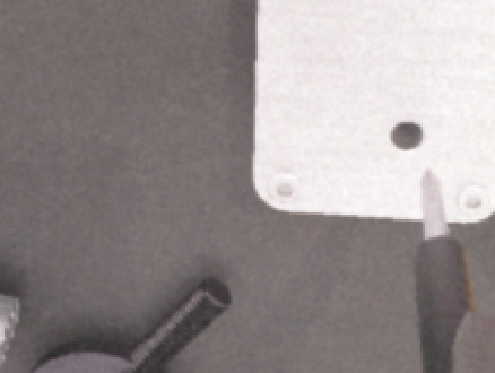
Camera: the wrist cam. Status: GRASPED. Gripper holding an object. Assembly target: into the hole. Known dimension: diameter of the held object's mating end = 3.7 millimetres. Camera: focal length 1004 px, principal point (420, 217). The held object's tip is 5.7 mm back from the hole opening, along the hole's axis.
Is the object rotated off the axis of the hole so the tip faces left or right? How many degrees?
Left, 0.5°

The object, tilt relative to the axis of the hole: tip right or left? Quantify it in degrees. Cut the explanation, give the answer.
Left, 0.5°

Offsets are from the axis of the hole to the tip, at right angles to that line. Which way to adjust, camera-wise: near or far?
Near.

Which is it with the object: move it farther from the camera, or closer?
Move it closer to the camera, 3.2 mm.
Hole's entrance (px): (406, 137)
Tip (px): (428, 167)
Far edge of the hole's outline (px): (408, 152)
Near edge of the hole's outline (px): (405, 122)
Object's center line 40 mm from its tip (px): (446, 308)
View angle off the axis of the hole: 28.0°
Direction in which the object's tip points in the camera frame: [-0.06, -0.52, 0.85]
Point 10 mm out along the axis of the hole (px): (409, 165)
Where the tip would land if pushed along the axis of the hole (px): (426, 151)
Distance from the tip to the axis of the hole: 4.4 mm
